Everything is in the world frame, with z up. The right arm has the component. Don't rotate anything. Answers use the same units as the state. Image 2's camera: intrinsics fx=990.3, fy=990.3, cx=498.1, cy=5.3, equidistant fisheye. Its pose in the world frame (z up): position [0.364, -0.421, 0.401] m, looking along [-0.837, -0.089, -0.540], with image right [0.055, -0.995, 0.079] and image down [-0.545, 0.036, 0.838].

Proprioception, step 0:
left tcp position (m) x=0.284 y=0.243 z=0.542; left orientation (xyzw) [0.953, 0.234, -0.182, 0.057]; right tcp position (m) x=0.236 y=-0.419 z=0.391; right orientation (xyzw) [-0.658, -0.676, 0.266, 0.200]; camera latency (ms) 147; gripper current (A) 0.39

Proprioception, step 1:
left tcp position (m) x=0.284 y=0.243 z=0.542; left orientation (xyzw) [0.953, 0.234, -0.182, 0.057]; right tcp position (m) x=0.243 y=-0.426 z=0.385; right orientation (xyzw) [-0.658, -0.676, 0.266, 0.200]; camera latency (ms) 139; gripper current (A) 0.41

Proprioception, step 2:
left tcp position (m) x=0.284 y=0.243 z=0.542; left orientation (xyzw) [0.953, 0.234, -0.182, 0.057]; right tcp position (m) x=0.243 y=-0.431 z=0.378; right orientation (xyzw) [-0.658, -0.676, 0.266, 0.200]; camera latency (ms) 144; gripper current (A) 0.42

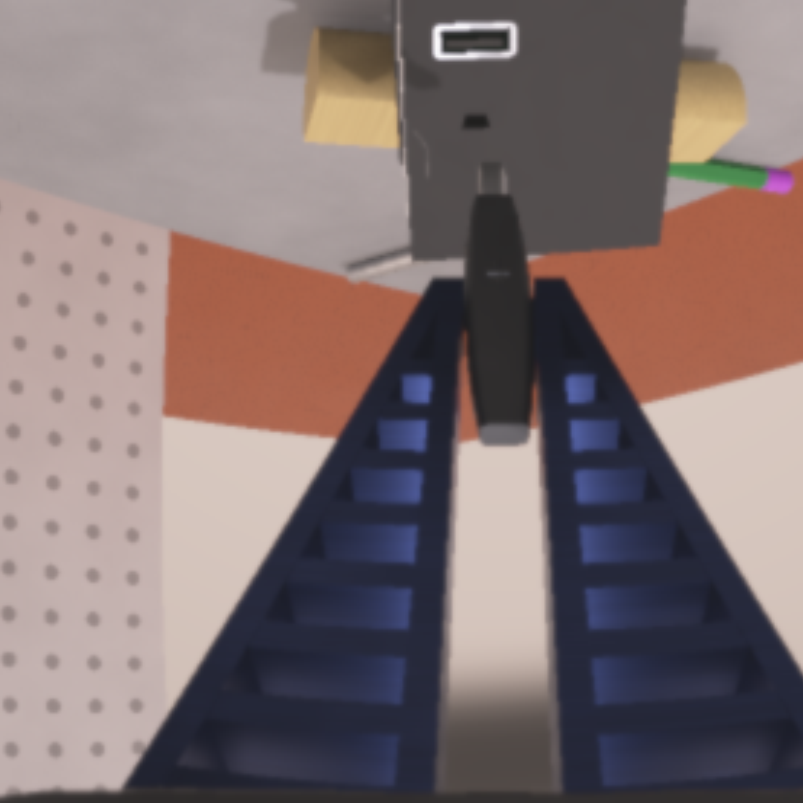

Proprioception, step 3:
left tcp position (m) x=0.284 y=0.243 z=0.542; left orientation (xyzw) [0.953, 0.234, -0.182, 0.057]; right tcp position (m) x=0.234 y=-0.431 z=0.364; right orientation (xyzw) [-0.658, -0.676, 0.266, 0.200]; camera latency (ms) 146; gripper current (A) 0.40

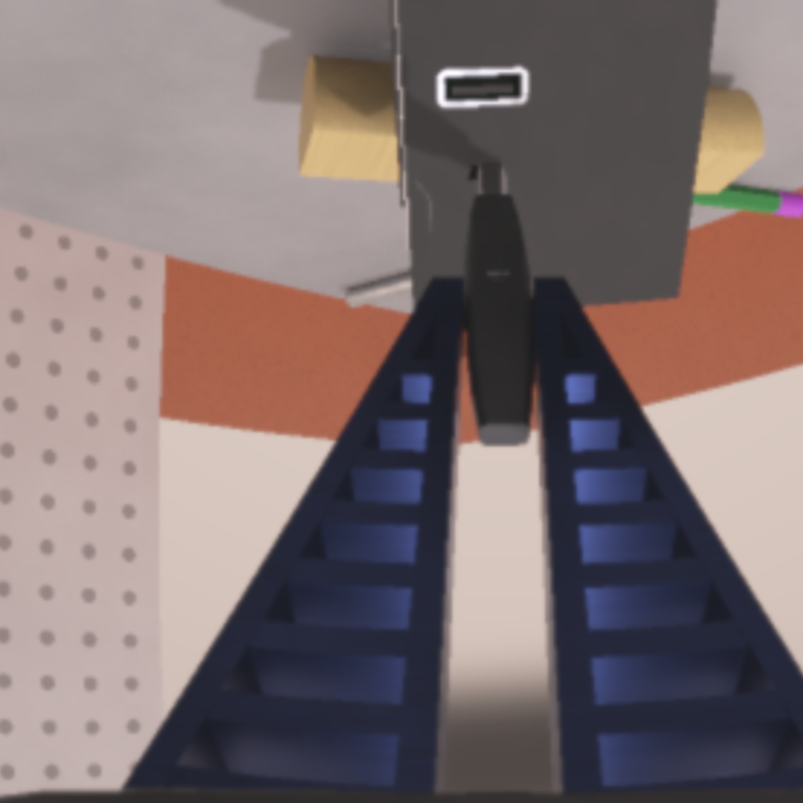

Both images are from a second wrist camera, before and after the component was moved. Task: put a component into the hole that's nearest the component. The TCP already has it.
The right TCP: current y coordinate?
-0.431

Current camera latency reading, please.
146 ms
